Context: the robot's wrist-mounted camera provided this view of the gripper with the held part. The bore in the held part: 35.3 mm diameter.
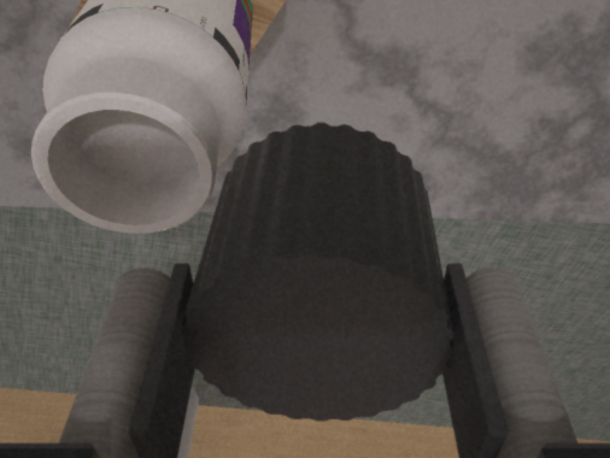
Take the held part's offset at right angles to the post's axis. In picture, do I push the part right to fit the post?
No

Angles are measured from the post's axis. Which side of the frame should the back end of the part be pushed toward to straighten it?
Right

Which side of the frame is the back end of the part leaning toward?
Left

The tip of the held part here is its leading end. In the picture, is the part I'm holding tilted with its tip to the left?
No
